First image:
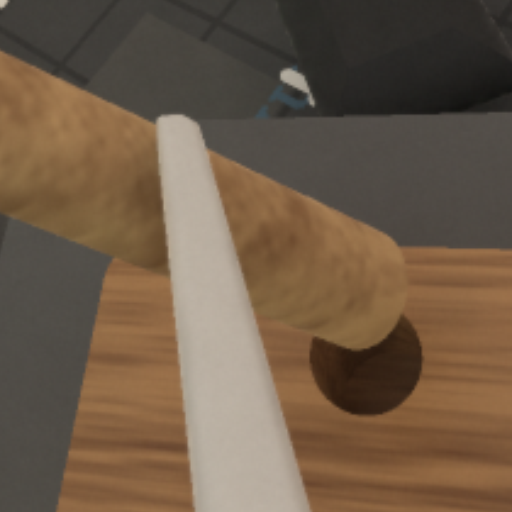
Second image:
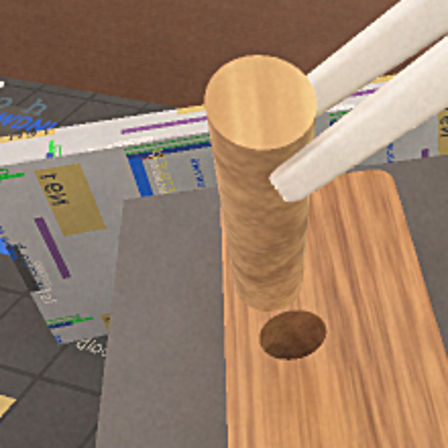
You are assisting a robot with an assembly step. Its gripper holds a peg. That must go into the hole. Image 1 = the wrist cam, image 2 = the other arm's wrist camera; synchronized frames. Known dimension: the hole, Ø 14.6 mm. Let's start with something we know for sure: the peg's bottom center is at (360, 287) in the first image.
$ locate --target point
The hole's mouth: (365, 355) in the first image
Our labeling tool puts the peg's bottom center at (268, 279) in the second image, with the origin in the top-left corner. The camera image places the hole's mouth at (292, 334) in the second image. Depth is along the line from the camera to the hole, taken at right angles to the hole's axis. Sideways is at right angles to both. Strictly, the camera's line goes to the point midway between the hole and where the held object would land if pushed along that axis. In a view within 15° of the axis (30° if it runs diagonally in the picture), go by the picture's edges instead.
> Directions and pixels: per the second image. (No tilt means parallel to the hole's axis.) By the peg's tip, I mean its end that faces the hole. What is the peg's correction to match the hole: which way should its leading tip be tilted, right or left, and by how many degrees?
Right, 4 degrees
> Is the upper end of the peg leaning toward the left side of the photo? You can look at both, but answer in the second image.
No
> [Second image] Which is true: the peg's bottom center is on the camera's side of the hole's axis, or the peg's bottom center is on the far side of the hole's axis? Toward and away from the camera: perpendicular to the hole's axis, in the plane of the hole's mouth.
far side
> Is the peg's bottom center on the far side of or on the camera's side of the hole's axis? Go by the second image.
far side
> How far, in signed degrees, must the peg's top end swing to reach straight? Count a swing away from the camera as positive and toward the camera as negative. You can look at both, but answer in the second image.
+27°
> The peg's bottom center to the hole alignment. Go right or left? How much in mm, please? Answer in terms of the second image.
right, 2 mm
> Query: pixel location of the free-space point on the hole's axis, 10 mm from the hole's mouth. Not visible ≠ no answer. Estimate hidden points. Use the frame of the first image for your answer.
(346, 324)
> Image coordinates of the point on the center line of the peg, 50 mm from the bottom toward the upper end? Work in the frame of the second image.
(263, 160)
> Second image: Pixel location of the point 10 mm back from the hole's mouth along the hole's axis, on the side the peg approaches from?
(286, 302)
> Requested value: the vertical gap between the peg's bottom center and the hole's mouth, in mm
15 mm
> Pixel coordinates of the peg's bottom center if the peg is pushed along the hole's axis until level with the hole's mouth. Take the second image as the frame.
(279, 327)
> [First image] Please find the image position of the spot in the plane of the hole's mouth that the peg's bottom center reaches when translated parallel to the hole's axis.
(387, 335)
